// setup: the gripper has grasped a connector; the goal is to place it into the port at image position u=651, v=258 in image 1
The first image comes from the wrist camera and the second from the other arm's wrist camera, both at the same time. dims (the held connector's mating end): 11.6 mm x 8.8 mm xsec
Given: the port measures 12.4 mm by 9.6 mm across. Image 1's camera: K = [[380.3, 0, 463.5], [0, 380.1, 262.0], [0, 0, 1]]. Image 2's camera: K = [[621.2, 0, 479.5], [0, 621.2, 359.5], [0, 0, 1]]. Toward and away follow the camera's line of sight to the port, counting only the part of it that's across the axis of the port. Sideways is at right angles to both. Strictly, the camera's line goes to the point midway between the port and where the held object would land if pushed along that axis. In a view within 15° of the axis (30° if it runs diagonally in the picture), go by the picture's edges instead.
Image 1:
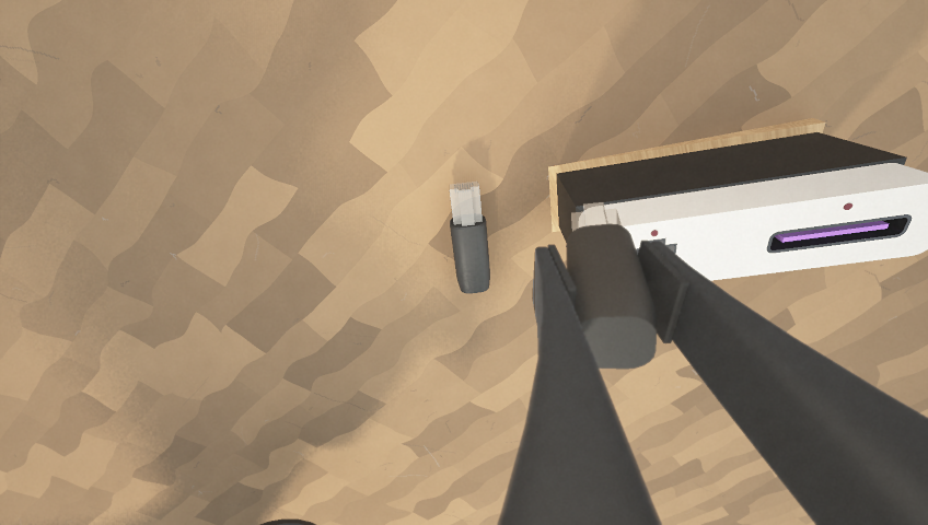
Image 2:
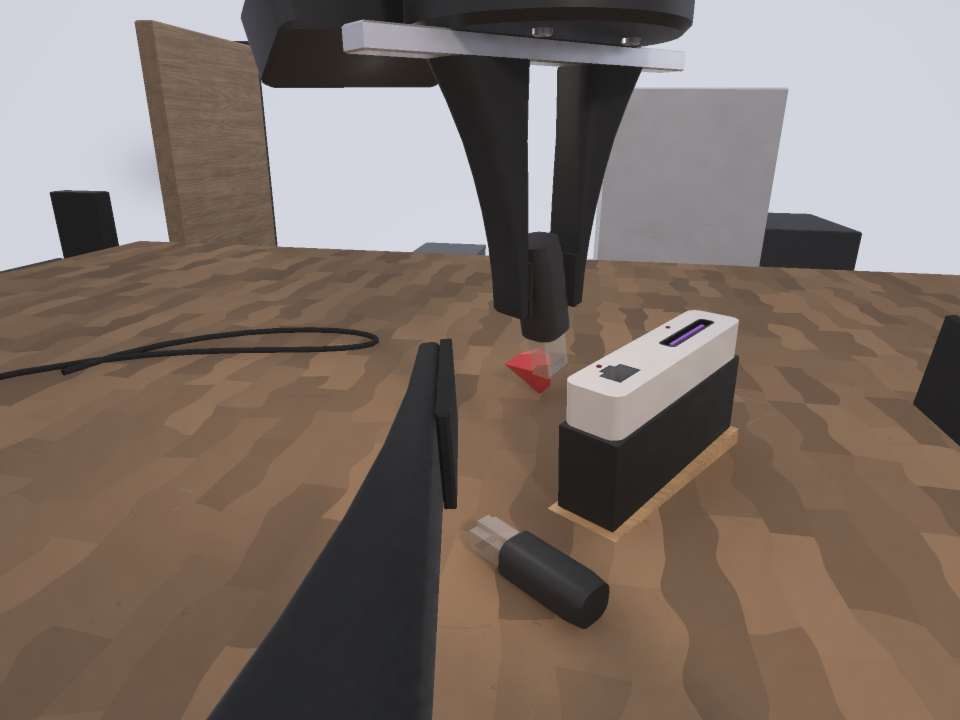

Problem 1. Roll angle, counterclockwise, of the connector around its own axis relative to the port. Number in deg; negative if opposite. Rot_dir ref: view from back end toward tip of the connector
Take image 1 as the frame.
2

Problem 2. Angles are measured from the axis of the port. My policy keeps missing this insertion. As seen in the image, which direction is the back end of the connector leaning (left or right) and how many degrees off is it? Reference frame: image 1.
Left, 9 degrees

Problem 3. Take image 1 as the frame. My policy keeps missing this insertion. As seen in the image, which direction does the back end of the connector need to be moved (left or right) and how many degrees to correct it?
Right, 9 degrees

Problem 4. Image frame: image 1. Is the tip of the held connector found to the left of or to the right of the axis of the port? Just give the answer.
Left

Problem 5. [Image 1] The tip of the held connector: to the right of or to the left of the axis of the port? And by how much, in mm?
Left, 7 mm

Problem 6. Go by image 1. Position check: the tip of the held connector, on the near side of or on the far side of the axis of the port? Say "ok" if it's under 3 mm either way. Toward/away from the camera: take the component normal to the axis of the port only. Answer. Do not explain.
Near side

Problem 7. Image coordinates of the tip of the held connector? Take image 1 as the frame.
(593, 221)

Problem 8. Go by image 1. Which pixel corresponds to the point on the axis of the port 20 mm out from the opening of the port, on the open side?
(683, 298)

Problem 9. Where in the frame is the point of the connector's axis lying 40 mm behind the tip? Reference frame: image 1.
(609, 316)

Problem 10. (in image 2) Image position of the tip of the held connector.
(550, 368)

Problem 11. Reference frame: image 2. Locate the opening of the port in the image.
(620, 373)

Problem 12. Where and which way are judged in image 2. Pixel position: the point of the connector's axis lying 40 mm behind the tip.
(537, 261)

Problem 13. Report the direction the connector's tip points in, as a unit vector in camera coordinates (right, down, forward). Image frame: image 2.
[0.16, 0.84, 0.51]

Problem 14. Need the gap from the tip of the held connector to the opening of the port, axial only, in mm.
3 mm

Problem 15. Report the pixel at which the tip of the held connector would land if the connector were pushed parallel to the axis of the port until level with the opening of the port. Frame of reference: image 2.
(550, 377)

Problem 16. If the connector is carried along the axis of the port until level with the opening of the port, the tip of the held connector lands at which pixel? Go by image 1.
(590, 216)

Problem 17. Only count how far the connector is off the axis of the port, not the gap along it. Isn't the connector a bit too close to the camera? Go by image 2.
Yes

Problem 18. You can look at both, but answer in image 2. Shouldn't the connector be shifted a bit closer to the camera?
No

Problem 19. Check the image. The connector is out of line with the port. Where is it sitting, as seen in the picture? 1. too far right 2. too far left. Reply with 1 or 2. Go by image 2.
2
